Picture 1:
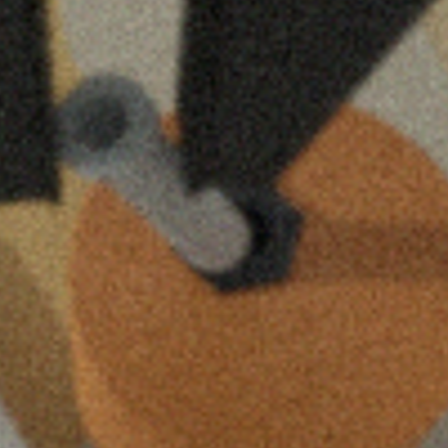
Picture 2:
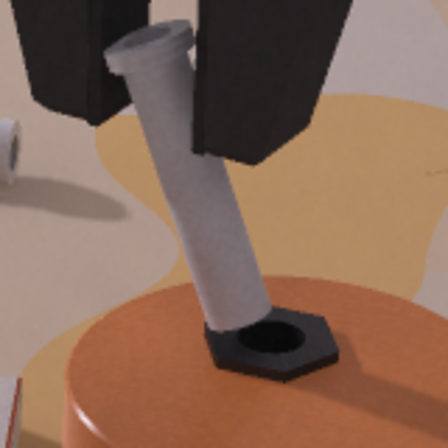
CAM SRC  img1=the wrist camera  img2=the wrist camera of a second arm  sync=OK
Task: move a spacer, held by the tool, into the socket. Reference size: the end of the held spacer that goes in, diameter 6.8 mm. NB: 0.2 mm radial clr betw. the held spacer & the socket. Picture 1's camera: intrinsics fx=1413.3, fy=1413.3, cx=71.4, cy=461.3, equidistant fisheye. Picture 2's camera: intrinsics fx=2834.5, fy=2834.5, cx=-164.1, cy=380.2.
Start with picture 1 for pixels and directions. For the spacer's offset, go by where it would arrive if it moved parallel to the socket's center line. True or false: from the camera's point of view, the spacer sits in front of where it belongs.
True
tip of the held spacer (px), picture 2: [240, 316]
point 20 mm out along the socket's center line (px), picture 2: [282, 162]
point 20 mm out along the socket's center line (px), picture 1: [256, 141]
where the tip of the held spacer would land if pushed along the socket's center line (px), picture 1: [215, 248]
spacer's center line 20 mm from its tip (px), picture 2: [180, 138]
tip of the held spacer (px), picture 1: [216, 239]
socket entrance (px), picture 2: [271, 336]
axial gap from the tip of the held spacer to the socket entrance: 2.4 mm
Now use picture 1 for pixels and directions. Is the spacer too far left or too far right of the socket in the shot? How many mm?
Left, 2.0 mm
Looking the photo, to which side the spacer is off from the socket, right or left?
Left
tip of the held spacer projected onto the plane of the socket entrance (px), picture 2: [239, 337]
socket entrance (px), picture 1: [238, 229]
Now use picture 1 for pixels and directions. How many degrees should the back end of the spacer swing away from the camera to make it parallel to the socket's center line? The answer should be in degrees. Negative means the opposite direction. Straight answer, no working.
8
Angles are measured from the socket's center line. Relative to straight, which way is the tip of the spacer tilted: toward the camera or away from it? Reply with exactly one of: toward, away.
away
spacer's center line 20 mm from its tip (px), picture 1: [148, 169]
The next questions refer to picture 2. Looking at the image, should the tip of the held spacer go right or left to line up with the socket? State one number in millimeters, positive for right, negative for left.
3.3
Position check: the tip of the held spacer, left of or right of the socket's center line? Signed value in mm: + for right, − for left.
-3.3
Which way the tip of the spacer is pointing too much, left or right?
It points too much to the right.
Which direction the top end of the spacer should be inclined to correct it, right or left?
It should be inclined to the right.
